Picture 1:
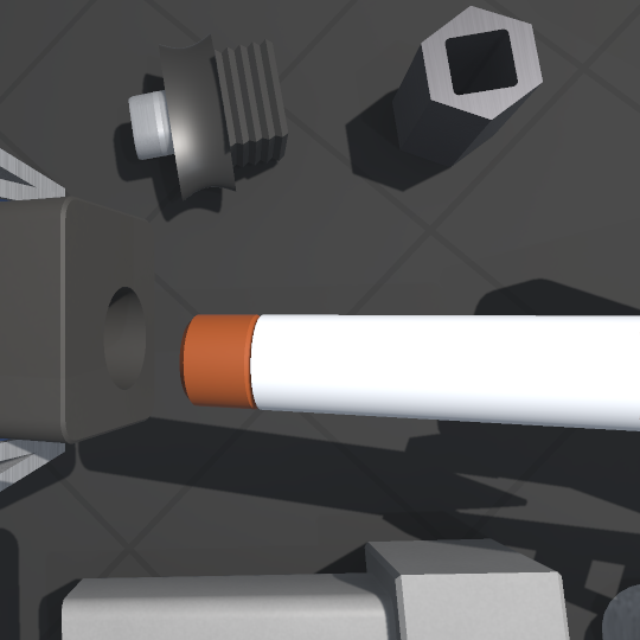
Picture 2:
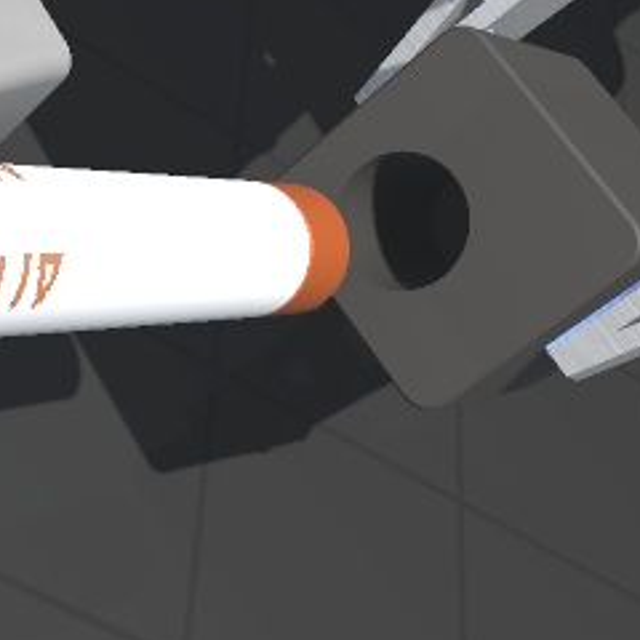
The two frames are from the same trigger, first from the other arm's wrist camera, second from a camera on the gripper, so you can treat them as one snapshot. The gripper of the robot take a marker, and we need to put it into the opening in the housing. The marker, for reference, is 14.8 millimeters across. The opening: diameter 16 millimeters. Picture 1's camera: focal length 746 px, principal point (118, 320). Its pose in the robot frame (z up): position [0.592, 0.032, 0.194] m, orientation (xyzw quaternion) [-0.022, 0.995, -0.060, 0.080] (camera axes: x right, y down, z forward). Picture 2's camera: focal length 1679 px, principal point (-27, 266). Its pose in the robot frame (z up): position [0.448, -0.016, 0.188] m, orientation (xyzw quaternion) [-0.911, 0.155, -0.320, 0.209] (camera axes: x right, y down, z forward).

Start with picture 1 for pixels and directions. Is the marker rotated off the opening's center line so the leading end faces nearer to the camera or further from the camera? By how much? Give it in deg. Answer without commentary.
0°

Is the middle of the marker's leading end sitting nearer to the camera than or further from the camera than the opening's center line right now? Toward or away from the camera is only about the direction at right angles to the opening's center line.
further

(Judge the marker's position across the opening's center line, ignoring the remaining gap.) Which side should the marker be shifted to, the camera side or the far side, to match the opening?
The camera side, 10.0 mm.

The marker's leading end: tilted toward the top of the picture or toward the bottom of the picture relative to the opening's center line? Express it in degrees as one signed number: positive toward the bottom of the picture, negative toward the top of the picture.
0

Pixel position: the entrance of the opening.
(126, 338)

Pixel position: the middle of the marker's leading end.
(193, 360)

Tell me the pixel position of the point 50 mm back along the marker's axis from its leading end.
(546, 370)

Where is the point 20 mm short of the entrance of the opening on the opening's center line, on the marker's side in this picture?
(253, 339)

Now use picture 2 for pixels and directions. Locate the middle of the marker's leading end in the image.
(291, 249)

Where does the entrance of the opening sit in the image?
(401, 221)

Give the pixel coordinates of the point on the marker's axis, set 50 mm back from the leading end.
(51, 250)

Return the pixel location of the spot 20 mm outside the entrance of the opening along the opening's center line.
(329, 220)

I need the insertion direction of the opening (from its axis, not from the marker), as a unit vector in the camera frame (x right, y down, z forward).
[0.58, -0.02, 0.81]

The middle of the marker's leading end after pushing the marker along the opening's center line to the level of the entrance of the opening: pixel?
(318, 248)

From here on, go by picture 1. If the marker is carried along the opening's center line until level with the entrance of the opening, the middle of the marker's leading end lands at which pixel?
(150, 359)
